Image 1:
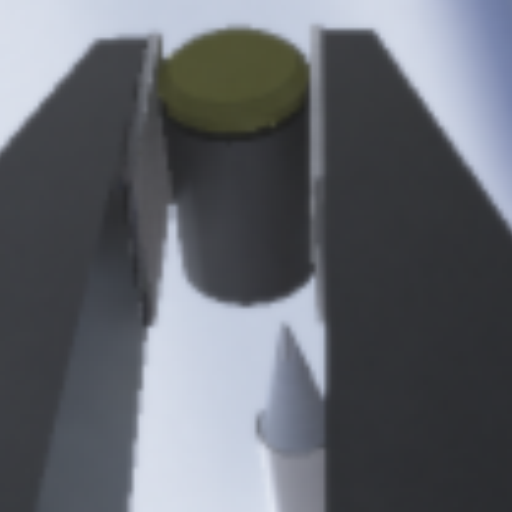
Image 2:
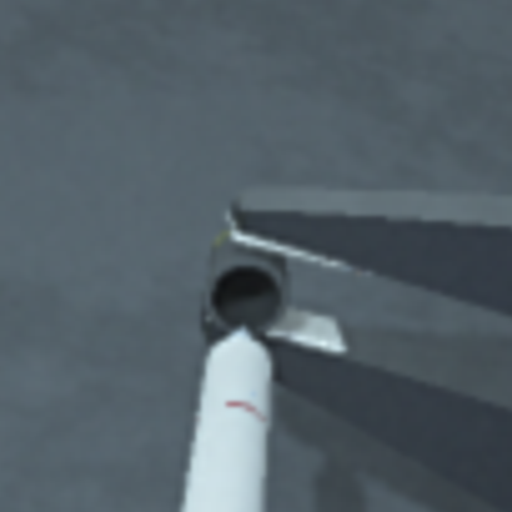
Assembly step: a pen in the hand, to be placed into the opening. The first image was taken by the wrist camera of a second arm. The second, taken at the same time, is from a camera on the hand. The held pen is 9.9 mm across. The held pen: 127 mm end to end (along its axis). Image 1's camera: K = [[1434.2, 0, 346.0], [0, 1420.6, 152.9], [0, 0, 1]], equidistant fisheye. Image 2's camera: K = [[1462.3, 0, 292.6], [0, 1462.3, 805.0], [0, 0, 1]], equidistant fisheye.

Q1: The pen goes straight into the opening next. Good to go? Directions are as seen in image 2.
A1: No. Shift the pen 3.0 mm toward the camera. Then push it straight in.
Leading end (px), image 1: [284, 326]
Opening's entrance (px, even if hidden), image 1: [251, 259]
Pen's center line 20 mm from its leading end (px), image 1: [298, 437]
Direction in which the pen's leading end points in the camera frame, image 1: [-0.05, -0.76, -0.64]
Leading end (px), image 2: [242, 331]
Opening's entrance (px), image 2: [246, 298]
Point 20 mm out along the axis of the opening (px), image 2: [244, 332]
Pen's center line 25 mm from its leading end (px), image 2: [236, 384]
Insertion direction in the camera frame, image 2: [-0.01, -0.59, 0.81]
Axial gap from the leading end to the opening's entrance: 10.0 mm
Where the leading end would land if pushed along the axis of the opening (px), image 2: [243, 314]
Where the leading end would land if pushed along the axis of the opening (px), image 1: [279, 261]
